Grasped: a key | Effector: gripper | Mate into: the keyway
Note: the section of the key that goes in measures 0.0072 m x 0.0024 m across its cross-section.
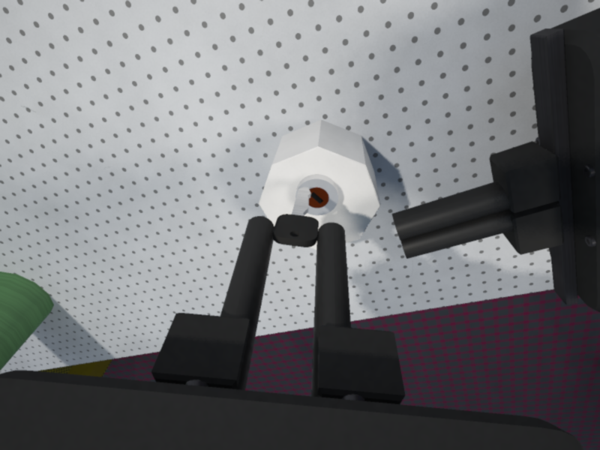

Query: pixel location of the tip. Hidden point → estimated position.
[305, 189]

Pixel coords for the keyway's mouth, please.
[316, 197]

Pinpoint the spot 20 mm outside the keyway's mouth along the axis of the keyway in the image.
[314, 219]

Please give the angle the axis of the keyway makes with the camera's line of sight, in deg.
32°

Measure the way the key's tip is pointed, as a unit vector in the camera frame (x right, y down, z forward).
[0.12, -0.54, 0.83]

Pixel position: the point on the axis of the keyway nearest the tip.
[316, 202]

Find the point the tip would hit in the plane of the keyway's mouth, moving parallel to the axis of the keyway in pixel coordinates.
[306, 184]

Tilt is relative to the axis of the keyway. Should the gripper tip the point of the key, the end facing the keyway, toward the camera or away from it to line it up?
Toward the camera

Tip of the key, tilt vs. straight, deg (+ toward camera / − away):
-3°

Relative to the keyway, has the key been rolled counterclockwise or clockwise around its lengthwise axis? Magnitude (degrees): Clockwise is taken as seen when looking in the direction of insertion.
Counterclockwise, 39°

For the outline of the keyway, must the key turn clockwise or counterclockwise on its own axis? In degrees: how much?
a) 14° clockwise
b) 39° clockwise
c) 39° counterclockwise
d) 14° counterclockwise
b

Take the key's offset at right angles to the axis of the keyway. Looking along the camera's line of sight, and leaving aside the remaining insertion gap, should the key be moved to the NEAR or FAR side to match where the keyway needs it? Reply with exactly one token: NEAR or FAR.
FAR

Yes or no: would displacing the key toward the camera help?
No

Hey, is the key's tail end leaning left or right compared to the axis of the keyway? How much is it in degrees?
Left, 2°

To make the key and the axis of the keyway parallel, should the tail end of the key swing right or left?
Right

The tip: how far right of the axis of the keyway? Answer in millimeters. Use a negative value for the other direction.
-6.3

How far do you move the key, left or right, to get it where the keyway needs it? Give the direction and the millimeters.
6.3 mm right

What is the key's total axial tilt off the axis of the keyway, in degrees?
4°
